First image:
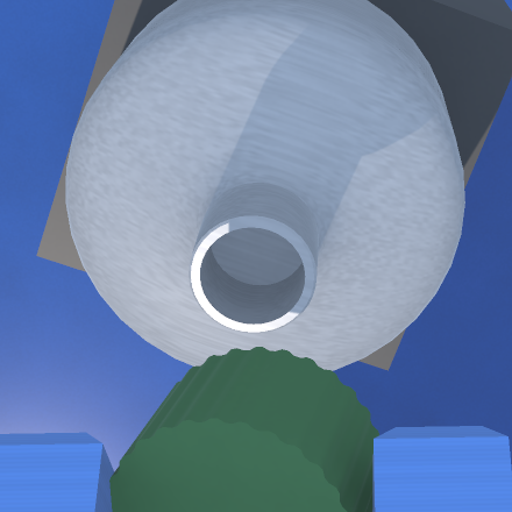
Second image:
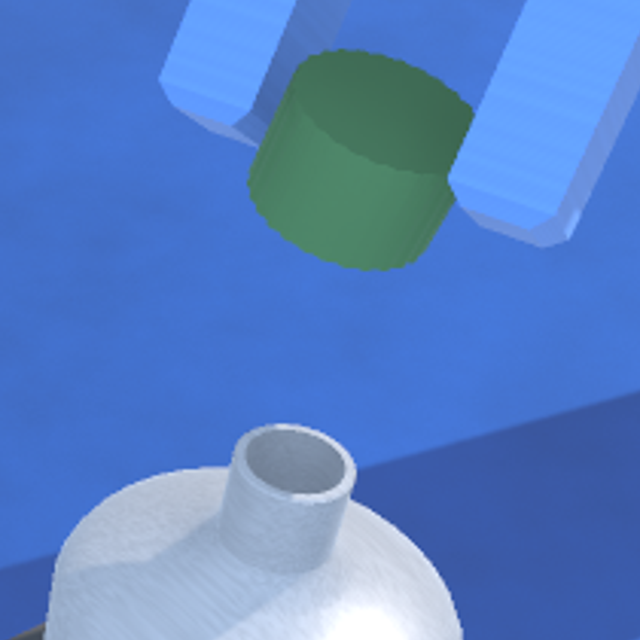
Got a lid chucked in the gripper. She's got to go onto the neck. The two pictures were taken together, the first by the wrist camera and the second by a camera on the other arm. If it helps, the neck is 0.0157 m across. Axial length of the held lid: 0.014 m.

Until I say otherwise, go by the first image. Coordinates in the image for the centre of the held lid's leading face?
(269, 452)
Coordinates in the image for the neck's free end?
(252, 276)
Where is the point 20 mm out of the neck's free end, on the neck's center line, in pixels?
(239, 349)
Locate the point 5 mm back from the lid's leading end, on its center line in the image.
(255, 479)
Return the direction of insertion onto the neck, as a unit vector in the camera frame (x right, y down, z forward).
[-0.02, -0.33, 0.94]
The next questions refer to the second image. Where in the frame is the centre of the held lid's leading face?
(338, 206)
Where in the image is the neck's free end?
(295, 461)
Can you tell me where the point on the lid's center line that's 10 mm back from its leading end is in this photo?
(374, 137)
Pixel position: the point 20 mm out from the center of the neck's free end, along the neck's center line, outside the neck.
(329, 336)
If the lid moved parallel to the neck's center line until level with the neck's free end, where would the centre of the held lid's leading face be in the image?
(278, 434)
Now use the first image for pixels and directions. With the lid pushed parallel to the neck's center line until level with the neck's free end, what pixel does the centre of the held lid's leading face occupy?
(286, 303)
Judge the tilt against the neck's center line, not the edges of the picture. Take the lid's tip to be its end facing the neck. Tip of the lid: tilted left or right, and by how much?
Right by 12°
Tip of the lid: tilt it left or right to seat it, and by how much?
Left by 12°
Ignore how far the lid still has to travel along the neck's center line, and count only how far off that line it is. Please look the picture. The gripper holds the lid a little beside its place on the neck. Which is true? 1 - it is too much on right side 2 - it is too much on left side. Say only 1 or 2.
1
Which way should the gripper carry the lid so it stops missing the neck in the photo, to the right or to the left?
It should carry it to the left.
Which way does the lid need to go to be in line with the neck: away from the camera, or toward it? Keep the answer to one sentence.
It needs to go toward the camera.
